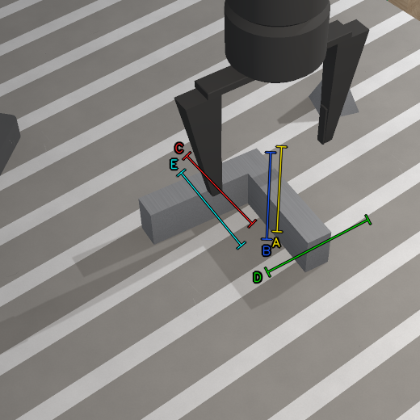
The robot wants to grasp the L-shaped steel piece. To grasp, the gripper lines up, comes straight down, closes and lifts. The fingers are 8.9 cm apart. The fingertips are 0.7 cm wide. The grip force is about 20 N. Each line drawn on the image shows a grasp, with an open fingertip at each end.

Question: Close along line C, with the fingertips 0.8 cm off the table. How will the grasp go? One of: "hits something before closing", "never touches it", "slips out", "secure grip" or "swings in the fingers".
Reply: secure grip
